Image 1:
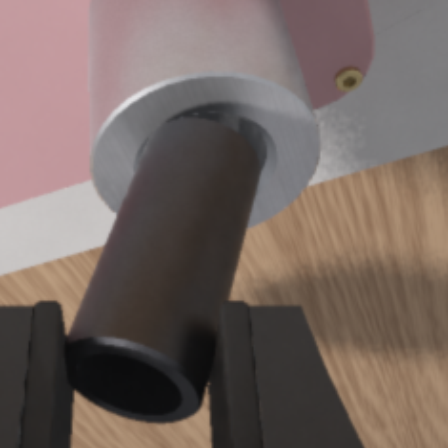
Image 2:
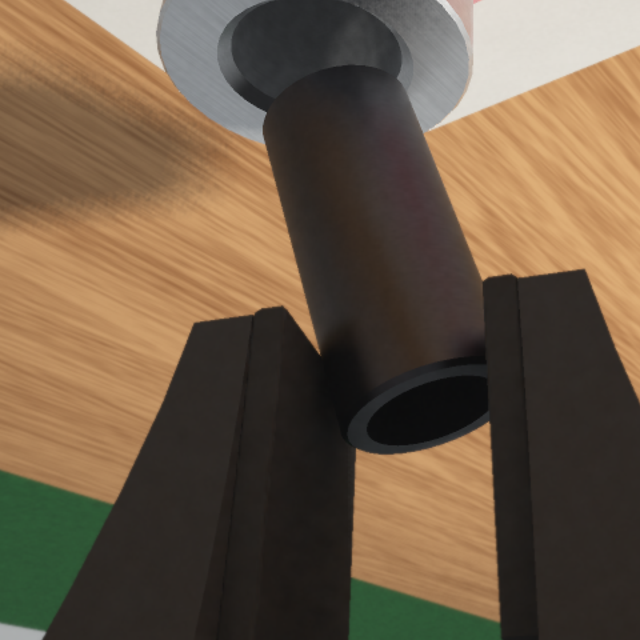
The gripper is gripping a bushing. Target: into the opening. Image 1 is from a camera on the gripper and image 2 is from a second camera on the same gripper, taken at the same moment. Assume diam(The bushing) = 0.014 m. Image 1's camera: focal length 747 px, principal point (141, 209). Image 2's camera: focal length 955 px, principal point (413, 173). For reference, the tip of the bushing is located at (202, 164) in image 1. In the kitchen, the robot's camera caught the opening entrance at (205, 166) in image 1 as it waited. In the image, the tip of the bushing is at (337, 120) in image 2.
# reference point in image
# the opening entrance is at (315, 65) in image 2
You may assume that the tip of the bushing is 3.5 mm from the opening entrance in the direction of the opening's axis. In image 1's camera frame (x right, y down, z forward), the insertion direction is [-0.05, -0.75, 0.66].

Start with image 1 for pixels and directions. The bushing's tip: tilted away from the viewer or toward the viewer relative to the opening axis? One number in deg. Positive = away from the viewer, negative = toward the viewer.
4

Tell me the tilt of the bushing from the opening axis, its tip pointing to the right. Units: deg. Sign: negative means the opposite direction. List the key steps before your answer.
Tip at (202, 164)
30 mm back along its center line: (129, 382)
If it were straight, that would be at (236, 395)
The difference has a component of 103.4 px to the left
At about 10.8 px/mm, that's 103.4 / 10.8 = 9.6 mm
Its rear end leans asin(9.6 / 30) = 19° that way, so its tip points to the right
Answer: 19

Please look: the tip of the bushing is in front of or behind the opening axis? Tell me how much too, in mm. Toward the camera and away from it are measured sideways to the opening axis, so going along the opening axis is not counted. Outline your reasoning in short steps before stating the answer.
Image 1: tip at (202, 164), opening at (205, 166)
Image 2: tip at (337, 120), opening at (315, 65)
Let g be the gap along the axis, d the offset away from image 1's camera, and s the offset to the right in image 1
s ≈ -0.4 mm
In image 1 it looks -0.3 mm out along the axis: 0.71 g + 0.7 d = -0.3
In image 2 it looks 4.8 mm out along the axis: 0.76 g - 0.54 d + 0.36 s = 4.8
Solving: g = 3.6 mm, d = -4.1 mm
Answer: In front, 4.1 mm

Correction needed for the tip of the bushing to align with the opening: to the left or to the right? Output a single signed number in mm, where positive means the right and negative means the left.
0.4
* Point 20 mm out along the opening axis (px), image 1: (225, 298)
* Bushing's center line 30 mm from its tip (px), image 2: (432, 407)
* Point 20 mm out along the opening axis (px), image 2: (293, 255)
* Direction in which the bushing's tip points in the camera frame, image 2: [-0.28, -0.75, 0.60]
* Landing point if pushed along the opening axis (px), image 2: (340, 91)
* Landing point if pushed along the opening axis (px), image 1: (198, 143)

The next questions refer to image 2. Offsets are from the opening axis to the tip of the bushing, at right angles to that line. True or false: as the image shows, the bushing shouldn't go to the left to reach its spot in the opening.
False

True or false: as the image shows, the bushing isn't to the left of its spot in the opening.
True
